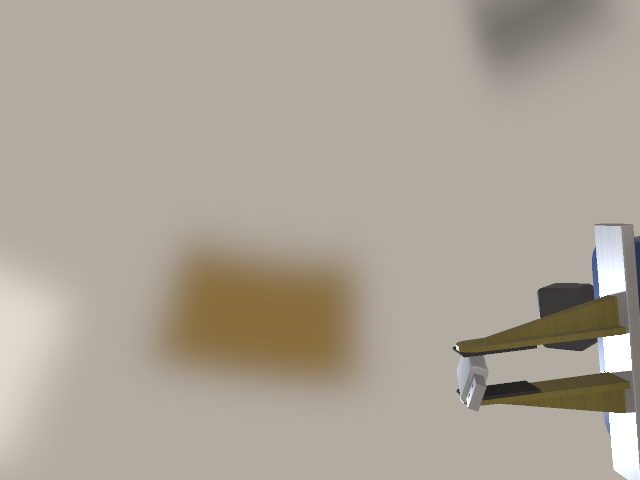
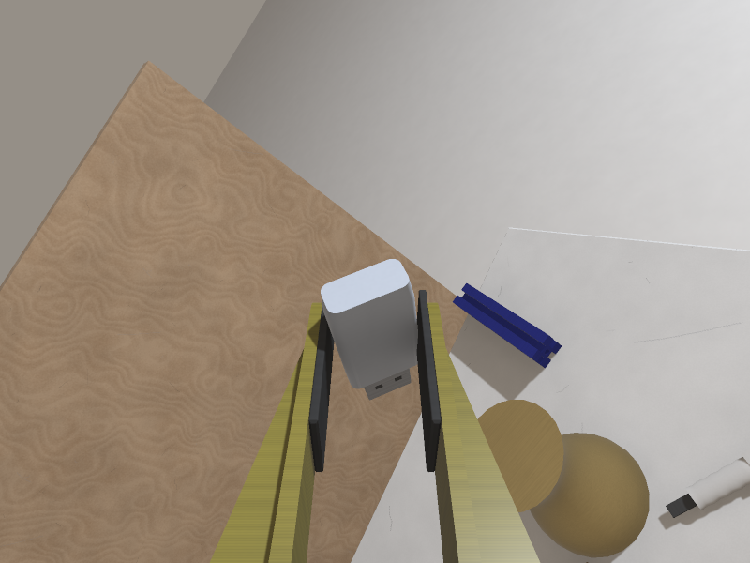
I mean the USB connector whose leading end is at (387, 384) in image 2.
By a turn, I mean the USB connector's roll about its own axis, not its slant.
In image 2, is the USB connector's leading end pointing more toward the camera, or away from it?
Away
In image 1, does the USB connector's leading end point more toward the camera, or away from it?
Toward
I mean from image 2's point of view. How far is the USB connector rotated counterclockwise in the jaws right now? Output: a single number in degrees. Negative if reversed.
+22
